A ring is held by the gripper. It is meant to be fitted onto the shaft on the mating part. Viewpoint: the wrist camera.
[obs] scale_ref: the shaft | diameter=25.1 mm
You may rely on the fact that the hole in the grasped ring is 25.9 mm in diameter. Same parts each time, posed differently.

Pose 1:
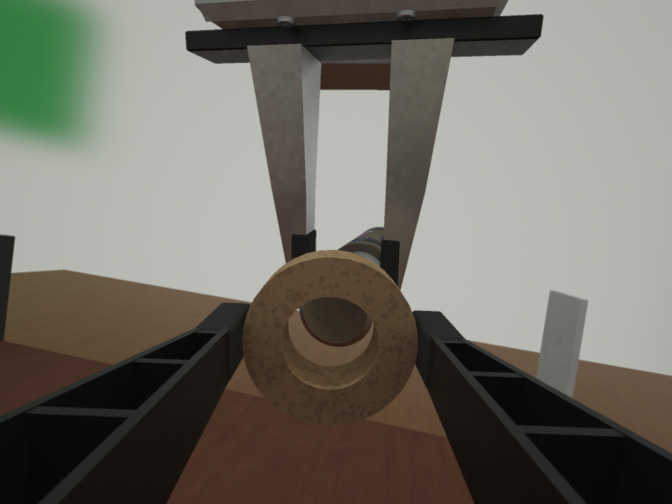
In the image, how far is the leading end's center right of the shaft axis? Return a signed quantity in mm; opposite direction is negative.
0
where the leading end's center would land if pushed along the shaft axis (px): x=335, y=318

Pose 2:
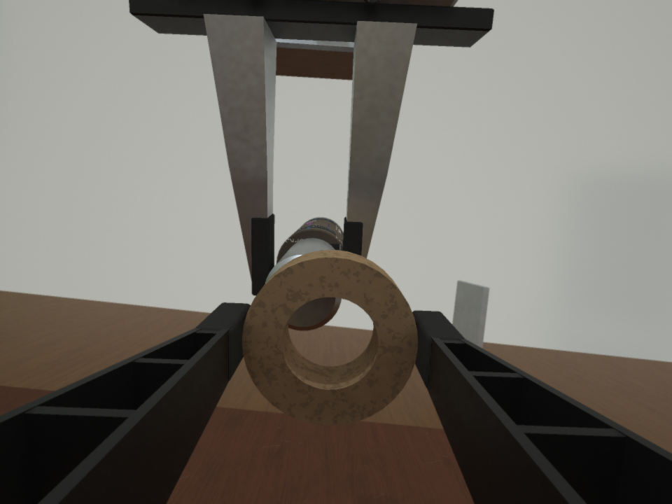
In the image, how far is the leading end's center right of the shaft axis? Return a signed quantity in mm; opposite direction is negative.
10
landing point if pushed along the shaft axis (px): x=331, y=319

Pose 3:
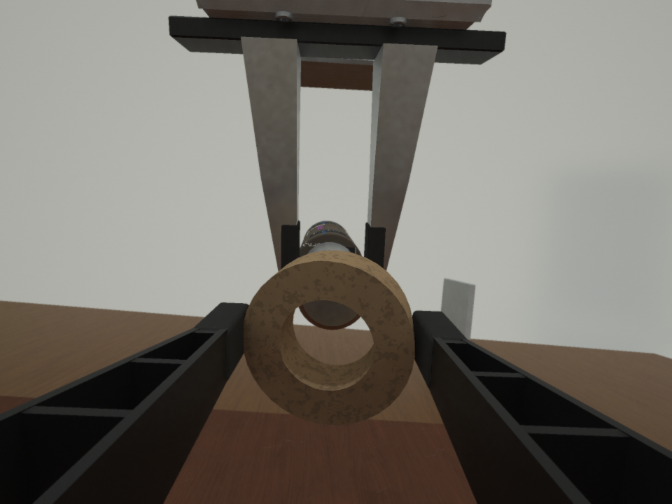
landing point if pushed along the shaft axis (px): x=332, y=311

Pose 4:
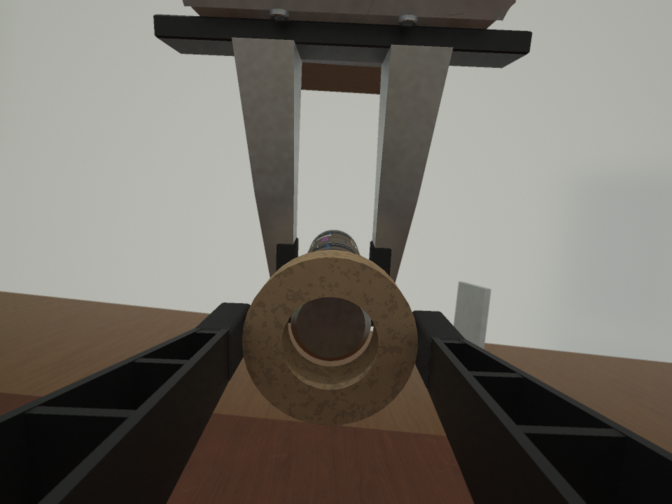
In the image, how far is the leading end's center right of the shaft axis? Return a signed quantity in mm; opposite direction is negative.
0
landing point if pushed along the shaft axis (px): x=330, y=325

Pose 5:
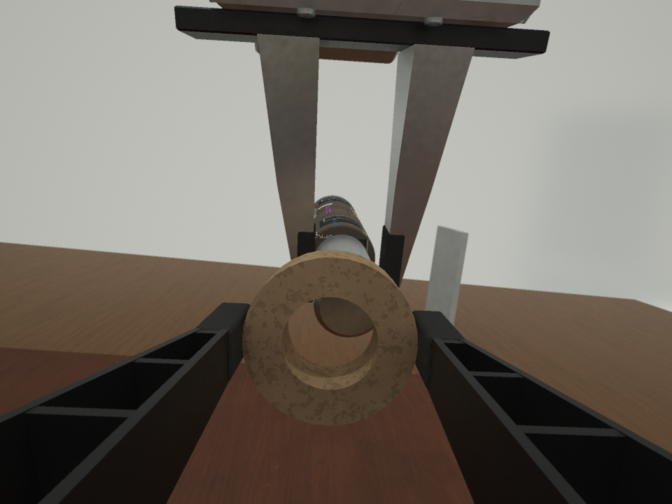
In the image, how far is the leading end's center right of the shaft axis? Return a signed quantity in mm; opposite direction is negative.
-7
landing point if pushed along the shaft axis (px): x=329, y=307

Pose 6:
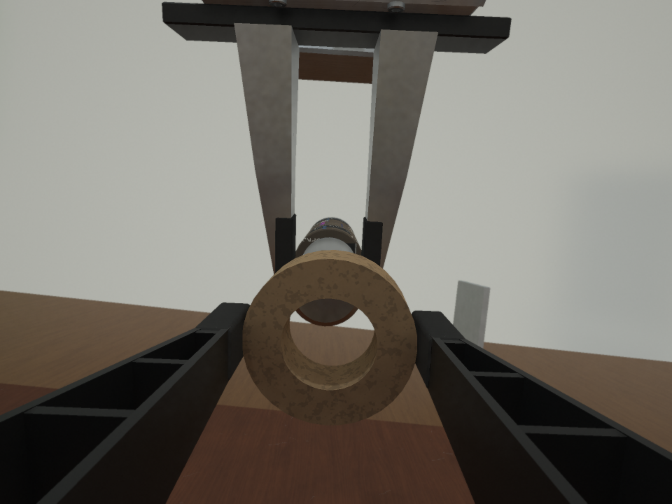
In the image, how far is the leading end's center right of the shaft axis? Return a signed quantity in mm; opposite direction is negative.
3
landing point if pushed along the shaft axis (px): x=332, y=314
